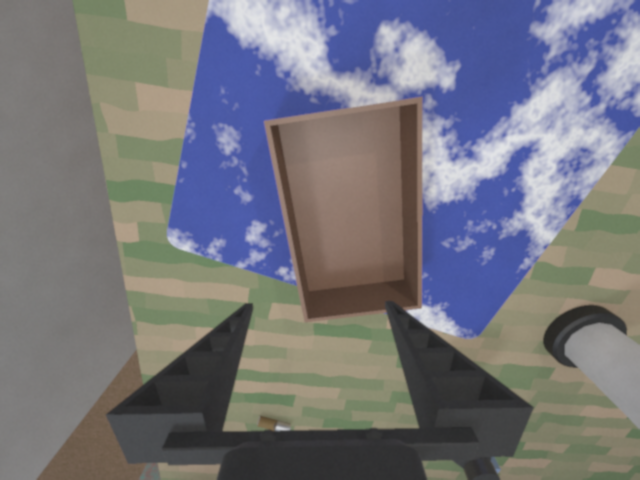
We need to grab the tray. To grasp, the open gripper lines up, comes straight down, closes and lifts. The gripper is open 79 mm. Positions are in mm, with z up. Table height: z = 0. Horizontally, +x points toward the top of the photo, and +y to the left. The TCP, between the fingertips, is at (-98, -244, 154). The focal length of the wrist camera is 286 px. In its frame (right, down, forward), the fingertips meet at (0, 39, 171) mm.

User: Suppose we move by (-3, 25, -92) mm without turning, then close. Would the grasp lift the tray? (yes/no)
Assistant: no
